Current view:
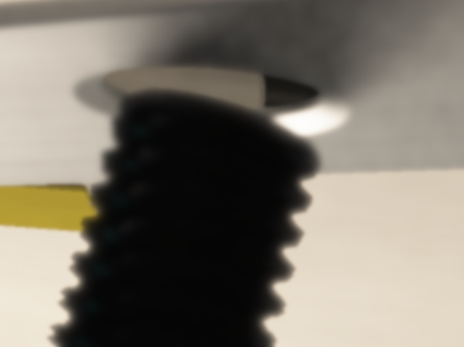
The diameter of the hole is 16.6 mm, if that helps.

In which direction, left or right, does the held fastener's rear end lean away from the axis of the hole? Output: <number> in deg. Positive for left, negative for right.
12
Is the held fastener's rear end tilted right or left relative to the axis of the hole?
Left
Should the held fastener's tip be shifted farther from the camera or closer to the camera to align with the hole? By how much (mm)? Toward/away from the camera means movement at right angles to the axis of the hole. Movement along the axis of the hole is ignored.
0.2 mm closer
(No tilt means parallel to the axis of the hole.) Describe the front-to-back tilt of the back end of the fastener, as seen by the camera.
Leaning toward the camera
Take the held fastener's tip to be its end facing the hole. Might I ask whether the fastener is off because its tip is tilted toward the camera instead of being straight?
No
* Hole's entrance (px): x=210, y=103
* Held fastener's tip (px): x=220, y=126
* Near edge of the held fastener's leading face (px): x=222, y=100
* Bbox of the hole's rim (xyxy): [99, 74, 322, 130]
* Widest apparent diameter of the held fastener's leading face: 197 px
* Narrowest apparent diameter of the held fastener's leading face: 50 px
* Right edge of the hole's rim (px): x=322, y=112
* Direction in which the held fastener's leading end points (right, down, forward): [0.29, -0.86, 0.42]
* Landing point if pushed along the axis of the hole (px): x=221, y=105
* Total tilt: 12°
